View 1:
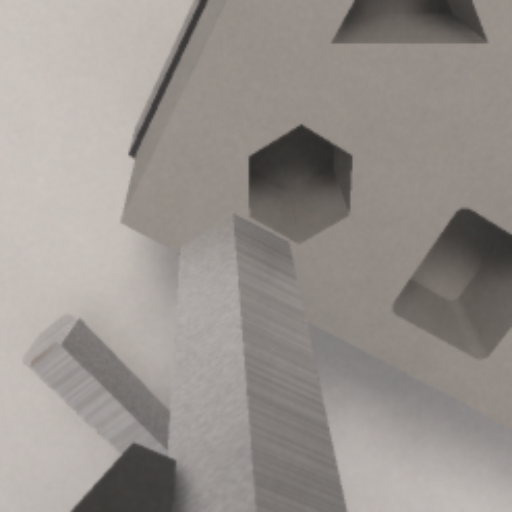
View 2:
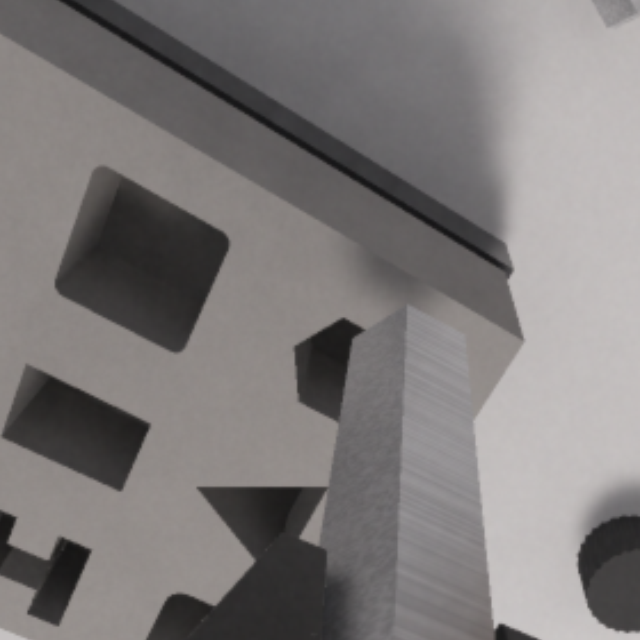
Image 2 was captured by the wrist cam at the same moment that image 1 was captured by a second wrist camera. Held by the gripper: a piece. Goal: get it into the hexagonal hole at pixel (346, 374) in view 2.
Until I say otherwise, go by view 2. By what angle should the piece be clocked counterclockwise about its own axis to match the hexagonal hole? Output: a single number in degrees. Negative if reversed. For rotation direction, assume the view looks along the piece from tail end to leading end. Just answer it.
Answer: -2
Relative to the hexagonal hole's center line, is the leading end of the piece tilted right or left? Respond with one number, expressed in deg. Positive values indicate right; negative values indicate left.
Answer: 0
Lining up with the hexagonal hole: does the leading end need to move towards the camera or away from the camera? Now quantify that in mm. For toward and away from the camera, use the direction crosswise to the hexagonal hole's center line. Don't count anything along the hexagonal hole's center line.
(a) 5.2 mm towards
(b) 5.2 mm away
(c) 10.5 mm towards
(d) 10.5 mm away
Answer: d
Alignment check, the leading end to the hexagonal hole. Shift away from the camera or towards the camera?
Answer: Away
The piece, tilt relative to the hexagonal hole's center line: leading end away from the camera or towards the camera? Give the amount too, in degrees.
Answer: Towards, 1°
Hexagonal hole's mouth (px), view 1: (300, 186)
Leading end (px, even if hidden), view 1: (236, 272)
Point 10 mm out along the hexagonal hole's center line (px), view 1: (304, 203)
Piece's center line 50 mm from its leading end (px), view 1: (246, 407)
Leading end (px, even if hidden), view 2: (410, 365)
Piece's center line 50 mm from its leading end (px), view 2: (406, 508)
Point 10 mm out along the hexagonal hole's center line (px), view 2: (343, 394)
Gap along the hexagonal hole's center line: 19.3 mm
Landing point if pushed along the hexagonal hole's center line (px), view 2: (410, 328)
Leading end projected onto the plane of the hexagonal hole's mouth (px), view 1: (234, 234)
